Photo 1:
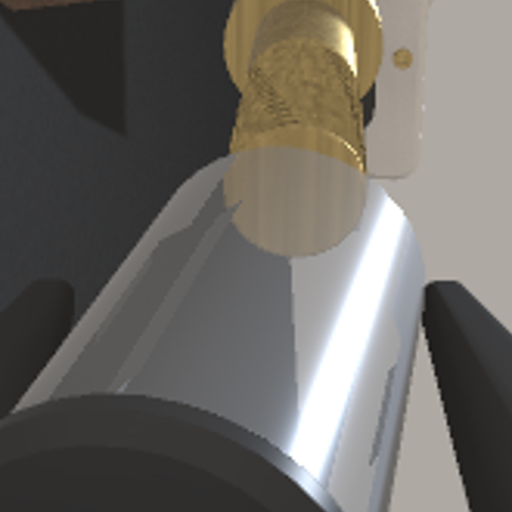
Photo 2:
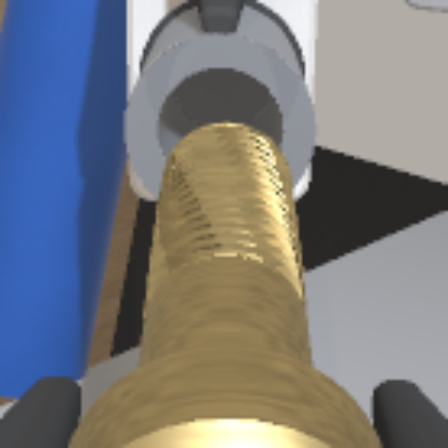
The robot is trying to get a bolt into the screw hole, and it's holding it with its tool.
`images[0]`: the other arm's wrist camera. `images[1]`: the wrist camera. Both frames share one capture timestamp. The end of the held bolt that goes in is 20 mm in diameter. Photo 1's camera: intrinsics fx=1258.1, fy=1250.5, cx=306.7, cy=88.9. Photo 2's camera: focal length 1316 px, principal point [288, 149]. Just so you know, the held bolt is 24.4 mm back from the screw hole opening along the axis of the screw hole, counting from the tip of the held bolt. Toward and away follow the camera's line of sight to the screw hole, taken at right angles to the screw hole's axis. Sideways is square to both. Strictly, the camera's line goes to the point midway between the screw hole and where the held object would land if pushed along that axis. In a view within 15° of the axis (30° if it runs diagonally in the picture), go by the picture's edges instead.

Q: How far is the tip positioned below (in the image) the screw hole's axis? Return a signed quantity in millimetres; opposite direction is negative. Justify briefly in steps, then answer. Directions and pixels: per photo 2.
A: Tip at [226, 180], screw hole at [220, 129]
Gap along the axis ≈ 24.4 mm
Pushed straight in, it lands at [226, 147]
Its miss has a component of 18.0 px toward the bottom of the picture
Scale that way ≈ 5.79 px/mm
Offset = 18.0 / 5.79 = 3.1 mm
Answer: 3.1
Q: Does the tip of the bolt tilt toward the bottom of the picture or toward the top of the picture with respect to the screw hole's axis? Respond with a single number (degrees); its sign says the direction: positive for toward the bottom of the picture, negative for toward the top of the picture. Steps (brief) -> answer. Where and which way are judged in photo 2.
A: Tip at [226, 180]
50 mm back along its center line: [225, 342]
If it were straight, that would be at [225, 281]
The difference has a component of 62.7 px toward the bottom of the picture
At about 8.29 px/mm, that's 62.7 / 8.29 = 7.6 mm
Its tail end leans asin(7.6 / 50) = 9° that way, so its tip points toward the top of the picture
Answer: -9
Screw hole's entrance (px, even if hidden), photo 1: [285, 278]
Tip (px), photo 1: [295, 193]
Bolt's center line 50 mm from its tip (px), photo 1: [301, 88]
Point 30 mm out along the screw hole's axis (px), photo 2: [219, 169]
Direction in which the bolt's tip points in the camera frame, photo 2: [-0.04, -0.35, 0.94]
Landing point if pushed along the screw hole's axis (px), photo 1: [259, 267]
